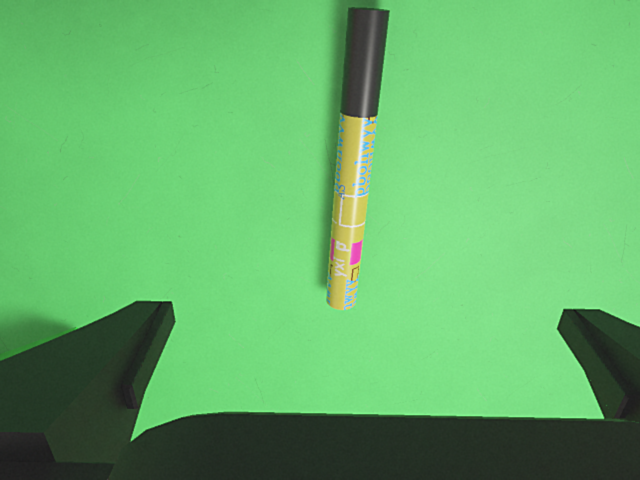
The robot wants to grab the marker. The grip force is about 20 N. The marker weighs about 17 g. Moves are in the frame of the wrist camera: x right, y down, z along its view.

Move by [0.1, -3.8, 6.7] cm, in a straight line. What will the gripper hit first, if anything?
Nothing

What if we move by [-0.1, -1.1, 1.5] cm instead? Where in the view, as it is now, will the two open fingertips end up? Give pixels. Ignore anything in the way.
[191, 257] and [525, 263]
